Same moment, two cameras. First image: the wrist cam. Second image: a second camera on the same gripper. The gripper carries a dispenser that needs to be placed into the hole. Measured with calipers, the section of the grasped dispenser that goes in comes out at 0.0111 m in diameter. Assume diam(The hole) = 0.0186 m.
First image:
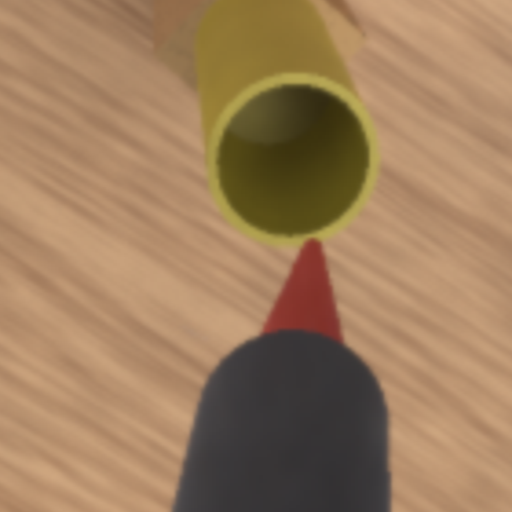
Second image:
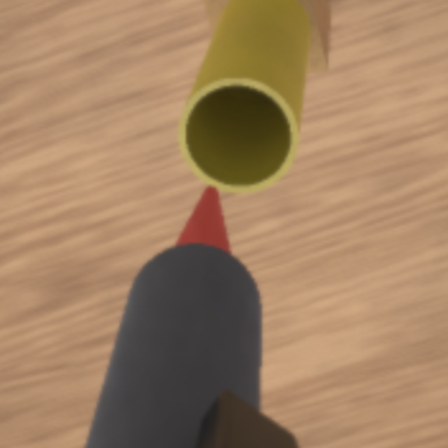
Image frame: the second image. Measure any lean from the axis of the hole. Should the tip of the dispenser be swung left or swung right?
It should be swung right.
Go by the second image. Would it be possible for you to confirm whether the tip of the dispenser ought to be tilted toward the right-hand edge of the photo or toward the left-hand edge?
It ought to be tilted toward the right-hand edge.
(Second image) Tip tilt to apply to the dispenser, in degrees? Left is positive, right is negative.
-3°
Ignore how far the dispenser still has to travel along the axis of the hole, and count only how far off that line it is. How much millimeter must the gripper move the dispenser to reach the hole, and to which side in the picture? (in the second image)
1.9 mm to the right
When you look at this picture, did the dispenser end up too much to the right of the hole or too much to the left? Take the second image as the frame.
left
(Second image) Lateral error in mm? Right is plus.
-1.9 mm
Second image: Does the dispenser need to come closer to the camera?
No.
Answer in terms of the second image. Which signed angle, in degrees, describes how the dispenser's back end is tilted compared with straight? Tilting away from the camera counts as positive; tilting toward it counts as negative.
-8°
